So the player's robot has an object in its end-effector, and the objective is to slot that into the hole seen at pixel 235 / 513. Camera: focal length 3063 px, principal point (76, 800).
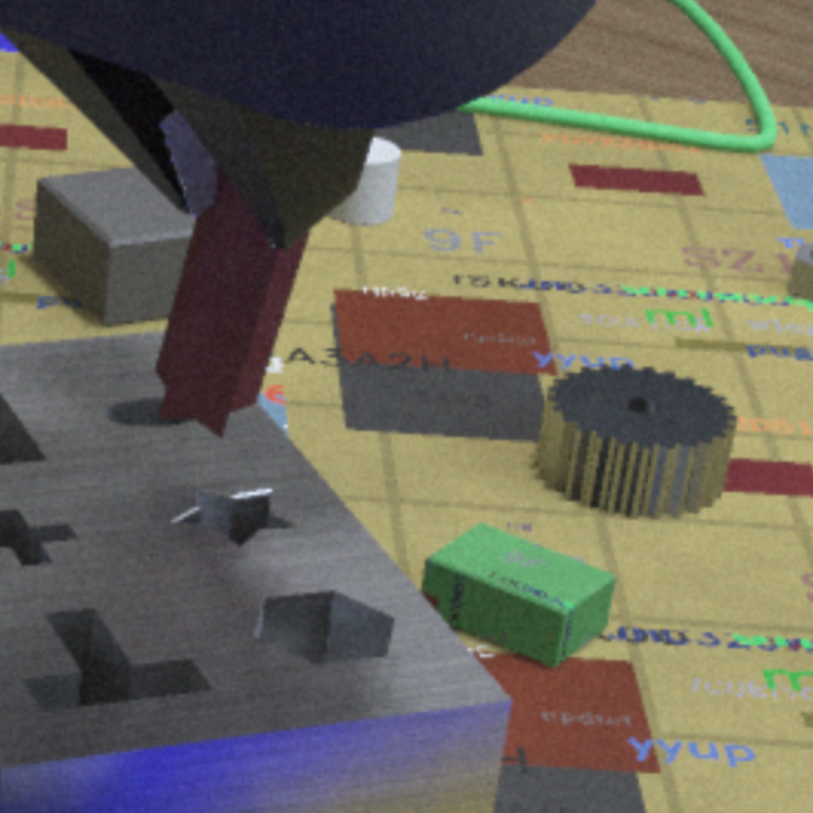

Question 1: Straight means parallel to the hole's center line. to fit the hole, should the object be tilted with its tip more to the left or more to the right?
right
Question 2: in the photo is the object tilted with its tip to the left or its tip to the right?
left
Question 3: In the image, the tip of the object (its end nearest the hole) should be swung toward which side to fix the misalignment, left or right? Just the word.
right
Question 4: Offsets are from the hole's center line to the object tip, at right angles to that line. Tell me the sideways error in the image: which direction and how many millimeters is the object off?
Left, 8 mm
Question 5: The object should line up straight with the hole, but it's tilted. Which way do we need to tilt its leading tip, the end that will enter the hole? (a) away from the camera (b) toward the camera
b
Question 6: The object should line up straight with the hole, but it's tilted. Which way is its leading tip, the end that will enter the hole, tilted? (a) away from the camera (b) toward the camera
a
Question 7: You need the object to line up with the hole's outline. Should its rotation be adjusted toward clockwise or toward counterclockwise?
It should be adjusted toward clockwise.
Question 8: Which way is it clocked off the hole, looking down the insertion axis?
Counterclockwise
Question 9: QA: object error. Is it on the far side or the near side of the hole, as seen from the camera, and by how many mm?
Far side, 18 mm
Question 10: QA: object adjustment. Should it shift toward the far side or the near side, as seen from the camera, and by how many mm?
Near side, 18 mm
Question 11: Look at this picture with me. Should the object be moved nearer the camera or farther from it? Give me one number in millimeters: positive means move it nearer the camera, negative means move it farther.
+18 mm
